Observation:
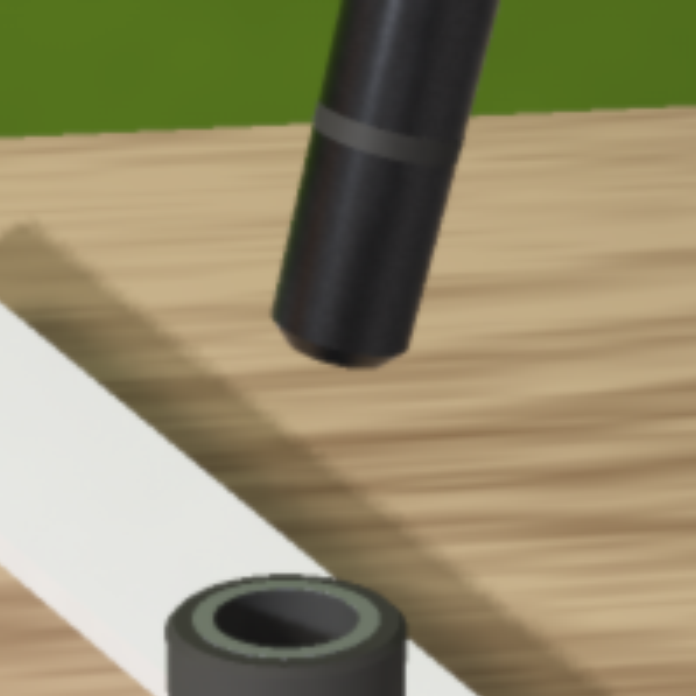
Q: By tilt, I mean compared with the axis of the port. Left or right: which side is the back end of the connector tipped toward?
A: Right
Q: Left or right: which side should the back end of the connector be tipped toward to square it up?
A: Left
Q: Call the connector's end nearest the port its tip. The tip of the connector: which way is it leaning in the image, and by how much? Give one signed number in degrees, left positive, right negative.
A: 12.9°
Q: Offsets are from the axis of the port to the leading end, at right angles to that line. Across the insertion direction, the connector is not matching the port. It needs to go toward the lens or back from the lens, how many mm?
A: Toward the lens, 2 mm.
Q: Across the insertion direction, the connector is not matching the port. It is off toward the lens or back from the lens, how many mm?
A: Back from the lens, 2 mm.
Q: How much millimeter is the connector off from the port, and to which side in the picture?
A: 2 mm to the right
